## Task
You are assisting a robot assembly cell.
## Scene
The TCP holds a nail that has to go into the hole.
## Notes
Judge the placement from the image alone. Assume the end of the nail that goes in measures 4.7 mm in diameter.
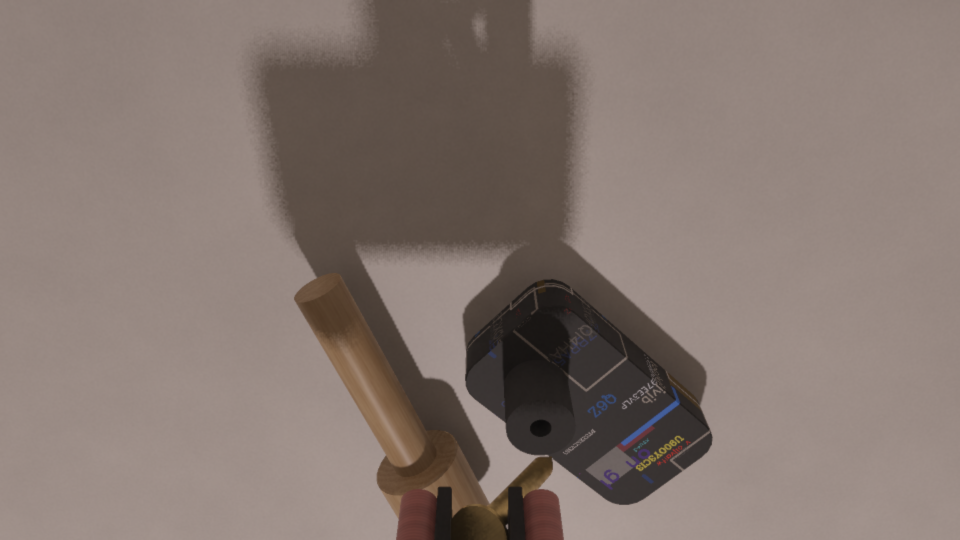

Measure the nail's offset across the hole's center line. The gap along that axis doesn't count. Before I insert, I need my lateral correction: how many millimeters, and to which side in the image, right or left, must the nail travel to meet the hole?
1.6 mm, left
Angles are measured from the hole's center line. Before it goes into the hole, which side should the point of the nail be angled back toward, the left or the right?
It should be angled back toward the left.
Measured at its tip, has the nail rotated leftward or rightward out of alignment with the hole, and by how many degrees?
Rightward, 17.9°
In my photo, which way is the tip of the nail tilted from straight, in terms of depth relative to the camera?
Away from the camera
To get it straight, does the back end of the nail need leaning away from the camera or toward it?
Away from the camera
